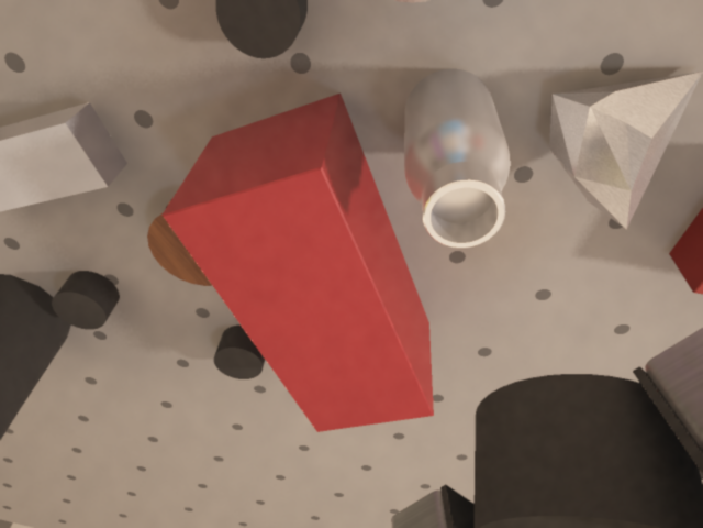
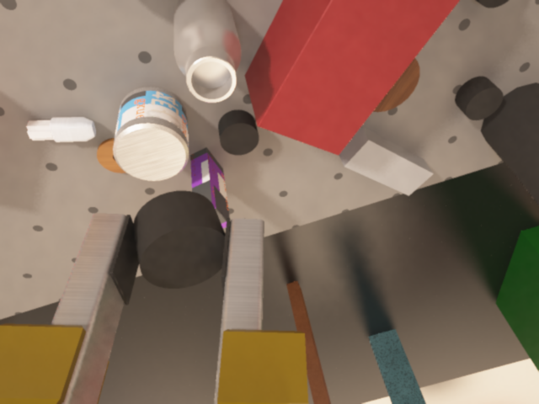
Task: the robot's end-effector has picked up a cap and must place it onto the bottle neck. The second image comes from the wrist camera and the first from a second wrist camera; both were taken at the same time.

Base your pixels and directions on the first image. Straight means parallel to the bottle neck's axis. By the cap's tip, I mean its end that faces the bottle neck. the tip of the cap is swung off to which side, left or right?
right

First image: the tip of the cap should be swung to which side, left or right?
left

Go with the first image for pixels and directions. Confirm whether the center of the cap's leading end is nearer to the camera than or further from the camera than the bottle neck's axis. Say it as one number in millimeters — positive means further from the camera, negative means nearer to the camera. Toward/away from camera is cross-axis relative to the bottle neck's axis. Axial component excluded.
-16.4

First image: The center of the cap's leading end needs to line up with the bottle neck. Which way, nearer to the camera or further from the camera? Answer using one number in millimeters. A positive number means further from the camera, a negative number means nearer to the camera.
16.4

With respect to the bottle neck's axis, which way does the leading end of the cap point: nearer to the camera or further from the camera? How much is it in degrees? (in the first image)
8° nearer

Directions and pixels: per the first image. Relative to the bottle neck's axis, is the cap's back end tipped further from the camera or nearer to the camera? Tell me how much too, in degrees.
8° further

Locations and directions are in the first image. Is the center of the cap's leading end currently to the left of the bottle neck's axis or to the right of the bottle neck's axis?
Right
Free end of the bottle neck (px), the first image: [463, 216]
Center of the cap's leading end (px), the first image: [573, 419]
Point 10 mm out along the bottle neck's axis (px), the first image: [466, 236]
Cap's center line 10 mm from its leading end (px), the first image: [580, 486]
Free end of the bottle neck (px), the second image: [212, 81]
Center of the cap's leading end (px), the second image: [176, 222]
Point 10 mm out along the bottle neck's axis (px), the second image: [213, 91]
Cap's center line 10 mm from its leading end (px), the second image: [181, 242]
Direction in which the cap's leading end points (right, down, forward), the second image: [-0.36, -0.65, 0.68]
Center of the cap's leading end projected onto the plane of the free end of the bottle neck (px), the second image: [175, 98]
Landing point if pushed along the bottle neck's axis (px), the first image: [498, 158]
